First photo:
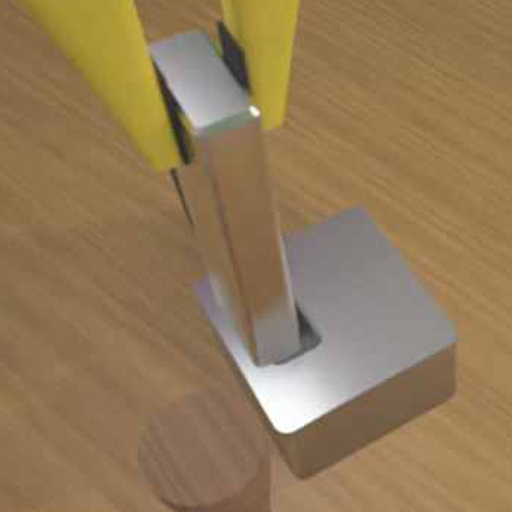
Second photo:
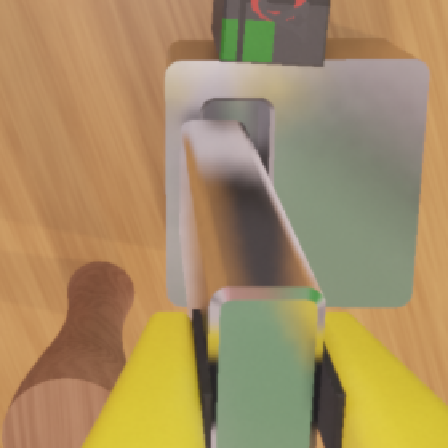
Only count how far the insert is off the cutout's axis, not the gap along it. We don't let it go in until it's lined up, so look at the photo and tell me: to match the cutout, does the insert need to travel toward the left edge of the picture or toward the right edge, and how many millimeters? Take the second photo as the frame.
Toward the right edge, 6 mm
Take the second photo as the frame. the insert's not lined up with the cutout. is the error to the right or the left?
to the left
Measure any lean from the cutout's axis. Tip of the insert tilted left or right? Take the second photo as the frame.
Left
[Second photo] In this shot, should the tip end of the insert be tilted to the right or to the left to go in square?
It should be tilted to the right.
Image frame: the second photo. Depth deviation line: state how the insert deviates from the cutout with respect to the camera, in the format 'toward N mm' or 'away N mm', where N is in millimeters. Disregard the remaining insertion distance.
away 2 mm
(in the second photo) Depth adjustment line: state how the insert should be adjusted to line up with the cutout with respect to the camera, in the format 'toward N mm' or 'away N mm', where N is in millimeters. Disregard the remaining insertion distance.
toward 2 mm
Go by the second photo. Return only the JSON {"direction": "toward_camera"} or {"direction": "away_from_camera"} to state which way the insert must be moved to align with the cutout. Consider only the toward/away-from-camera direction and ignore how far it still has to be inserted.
{"direction": "toward_camera"}
